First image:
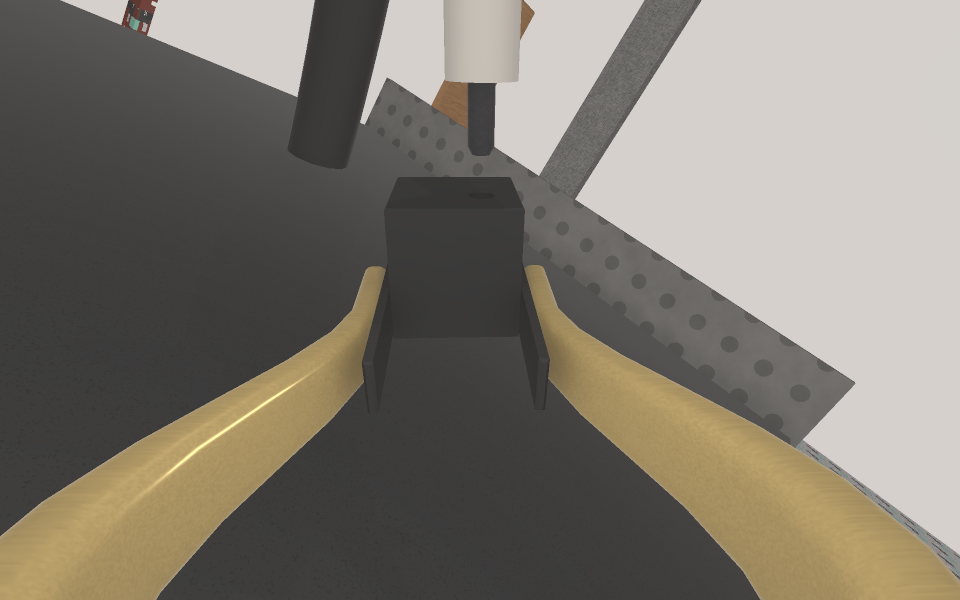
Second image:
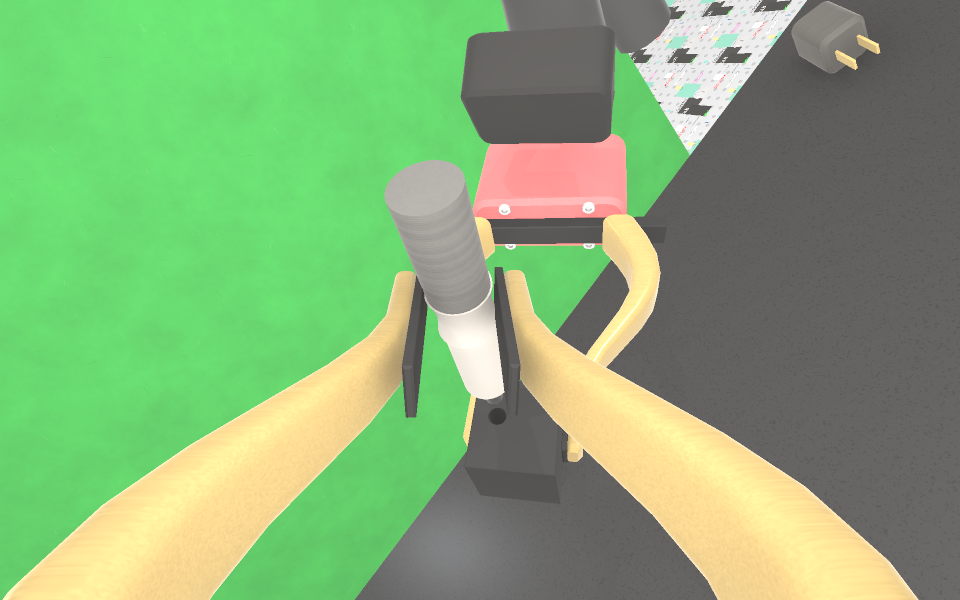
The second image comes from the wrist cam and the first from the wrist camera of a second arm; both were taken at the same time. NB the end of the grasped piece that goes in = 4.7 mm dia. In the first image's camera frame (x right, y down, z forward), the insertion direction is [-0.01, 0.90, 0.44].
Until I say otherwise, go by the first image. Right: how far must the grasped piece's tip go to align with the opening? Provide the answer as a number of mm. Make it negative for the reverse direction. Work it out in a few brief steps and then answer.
Leading end at (480,154), opening at (481,195)
Gap along the axis ≈ 7.8 mm
Pushed straight in, it lands at (480,197)
Its miss has a component of 1.1 px left
Scale that way ≈ 5.38 px/mm
Offset = 1.1 / 5.38 = 0.2 mm
So: 0.2
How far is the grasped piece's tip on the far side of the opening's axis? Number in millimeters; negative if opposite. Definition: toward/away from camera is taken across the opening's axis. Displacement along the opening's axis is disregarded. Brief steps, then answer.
The first image: leading end at (480,154), opening at (481,195)
The second image: leading end at (494,398), opening at (497,416)
Let g be the gap along the axis, d the offset away from the first image's camera, and s the offset to the right in the first image
s ≈ -0.2 mm
In the first image it looks 7.1 mm out along the axis: 0.97 g + 0.26 d = 7.1
In the second image it looks 4.6 mm out along the axis: 0.43 g - 0.79 d + 0.43 s = 4.6
Solving: g = 7.8 mm, d = -1.7 mm
So: -1.7
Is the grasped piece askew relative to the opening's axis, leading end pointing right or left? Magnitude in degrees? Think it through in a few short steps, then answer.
Leading end at (480,154)
20 mm back along its center line: (482,26)
If it were straight, that would be at (482,26)
The difference has a component of 0.0 px left
At about 6.23 px/mm, that's 0.0 / 6.23 = 0.0 mm
Its back end leans asin(0.0 / 20) = 0° that way
So: 0°
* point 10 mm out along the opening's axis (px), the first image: (482,139)
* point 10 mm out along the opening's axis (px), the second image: (491,400)
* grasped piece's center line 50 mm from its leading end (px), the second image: (456,282)
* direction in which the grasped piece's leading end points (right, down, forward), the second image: [0.17, 0.60, 0.78]
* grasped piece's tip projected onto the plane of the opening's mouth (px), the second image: (499,410)
